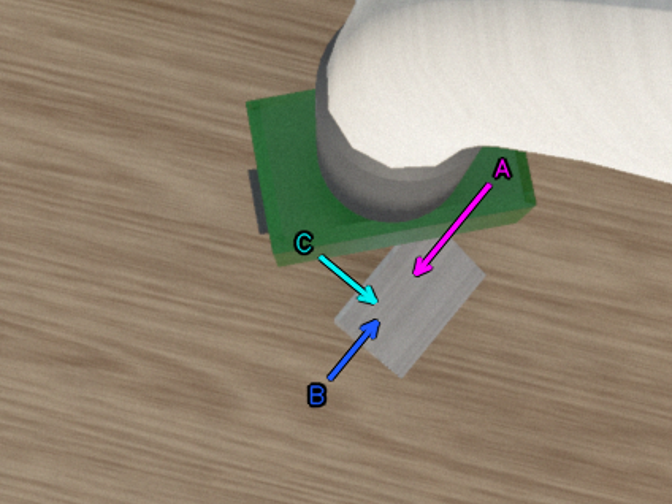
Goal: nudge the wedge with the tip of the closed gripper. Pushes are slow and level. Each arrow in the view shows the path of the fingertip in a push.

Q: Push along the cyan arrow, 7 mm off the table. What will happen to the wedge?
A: It slides, and turns counterclockwise by about 30° (seen from above).
